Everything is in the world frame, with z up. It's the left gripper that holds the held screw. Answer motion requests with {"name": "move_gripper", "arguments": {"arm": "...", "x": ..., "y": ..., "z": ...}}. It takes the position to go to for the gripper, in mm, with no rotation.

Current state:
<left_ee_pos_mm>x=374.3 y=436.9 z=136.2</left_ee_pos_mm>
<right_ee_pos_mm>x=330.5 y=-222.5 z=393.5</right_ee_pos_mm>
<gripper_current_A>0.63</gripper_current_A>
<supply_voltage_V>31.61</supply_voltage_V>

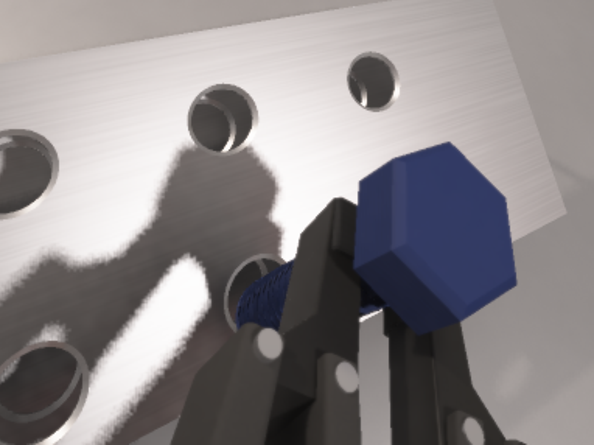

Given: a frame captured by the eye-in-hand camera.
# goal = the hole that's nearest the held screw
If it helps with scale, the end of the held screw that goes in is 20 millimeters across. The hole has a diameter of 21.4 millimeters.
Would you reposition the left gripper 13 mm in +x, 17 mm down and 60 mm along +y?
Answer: {"name": "move_gripper", "arguments": {"arm": "left", "x": 387.3, "y": 496.9, "z": 119.2}}
